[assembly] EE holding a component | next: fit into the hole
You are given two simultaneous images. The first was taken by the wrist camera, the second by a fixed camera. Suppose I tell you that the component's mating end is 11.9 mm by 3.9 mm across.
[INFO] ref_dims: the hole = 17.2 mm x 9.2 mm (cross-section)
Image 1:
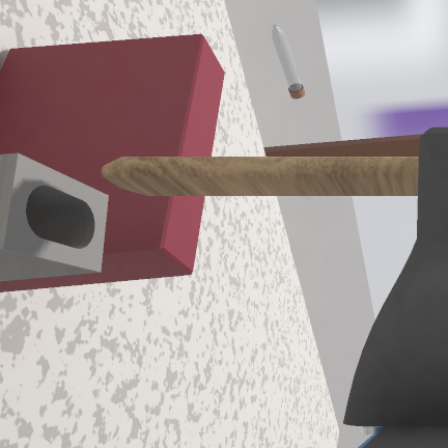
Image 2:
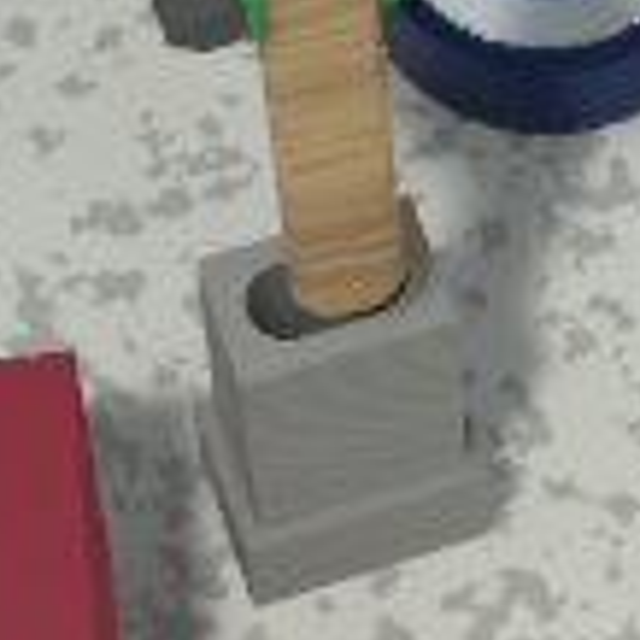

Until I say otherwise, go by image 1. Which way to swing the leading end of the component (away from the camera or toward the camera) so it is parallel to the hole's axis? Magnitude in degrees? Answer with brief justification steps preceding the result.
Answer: Leading end at [113, 177]
30 mm back along its center line: [281, 177]
If it were straight, that would be at [282, 162]
The difference has a component of 1.8 px toward the camera
At about 1.62 px/mm, that's 1.8 / 1.62 = 1.1 mm
Its back end leans asin(1.1 / 30) = 2° that way, so its leading end points away from the camera
=> 2° toward

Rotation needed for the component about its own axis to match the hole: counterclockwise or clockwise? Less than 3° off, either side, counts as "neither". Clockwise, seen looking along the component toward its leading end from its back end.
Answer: counterclockwise

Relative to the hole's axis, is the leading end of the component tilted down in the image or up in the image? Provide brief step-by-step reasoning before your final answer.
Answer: Leading end at [113, 177]
30 mm back along its center line: [281, 177]
If it were straight, that would be at [282, 162]
The difference has a component of 14.4 px down in the image
At about 5.58 px/mm, that's 14.4 / 5.58 = 2.6 mm
Its back end leans asin(2.6 / 30) = 5° that way, so its leading end points up in the image
=> up

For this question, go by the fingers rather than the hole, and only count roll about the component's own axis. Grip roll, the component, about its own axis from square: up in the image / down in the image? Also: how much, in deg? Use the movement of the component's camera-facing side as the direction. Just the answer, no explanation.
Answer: 4° up

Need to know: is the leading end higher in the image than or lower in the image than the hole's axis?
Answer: higher

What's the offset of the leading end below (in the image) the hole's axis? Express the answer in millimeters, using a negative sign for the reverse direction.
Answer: -6.5

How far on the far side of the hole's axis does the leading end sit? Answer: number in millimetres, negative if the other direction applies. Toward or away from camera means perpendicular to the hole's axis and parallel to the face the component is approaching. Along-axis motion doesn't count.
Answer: 1.4
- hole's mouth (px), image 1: [63, 218]
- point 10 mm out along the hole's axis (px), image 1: [121, 213]
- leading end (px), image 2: [350, 302]
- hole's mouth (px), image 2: [325, 289]
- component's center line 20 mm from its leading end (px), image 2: [338, 195]
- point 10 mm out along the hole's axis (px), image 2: [321, 244]
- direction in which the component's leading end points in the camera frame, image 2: [0.00, 0.53, 0.85]
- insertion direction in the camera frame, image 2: [-0.02, 0.45, 0.89]
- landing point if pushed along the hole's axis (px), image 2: [353, 340]
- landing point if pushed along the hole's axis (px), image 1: [64, 181]

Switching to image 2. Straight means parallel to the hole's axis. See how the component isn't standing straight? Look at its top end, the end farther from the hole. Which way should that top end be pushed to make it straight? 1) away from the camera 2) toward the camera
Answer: 2

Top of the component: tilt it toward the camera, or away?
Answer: Toward

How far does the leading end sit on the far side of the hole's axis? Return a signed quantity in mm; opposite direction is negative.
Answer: -6.2

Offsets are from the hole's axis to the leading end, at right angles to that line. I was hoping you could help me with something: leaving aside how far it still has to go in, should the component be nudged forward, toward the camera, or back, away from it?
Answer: back
